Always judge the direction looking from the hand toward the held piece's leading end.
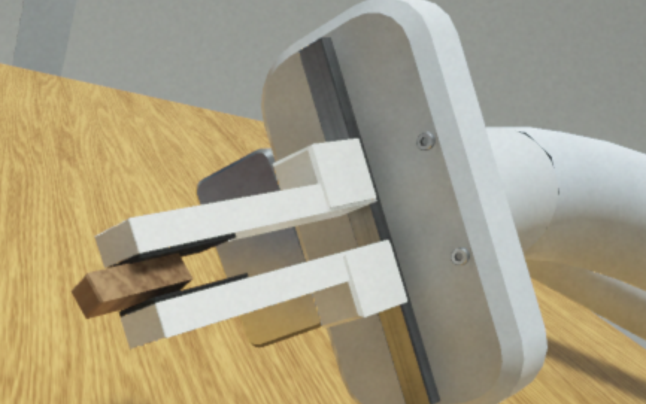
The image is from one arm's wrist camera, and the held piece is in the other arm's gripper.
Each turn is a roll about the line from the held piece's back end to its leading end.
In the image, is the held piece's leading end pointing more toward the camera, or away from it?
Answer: Toward

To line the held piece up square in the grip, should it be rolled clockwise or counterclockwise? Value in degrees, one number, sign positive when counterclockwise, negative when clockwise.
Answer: +16

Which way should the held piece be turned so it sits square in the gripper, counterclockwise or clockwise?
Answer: Counterclockwise
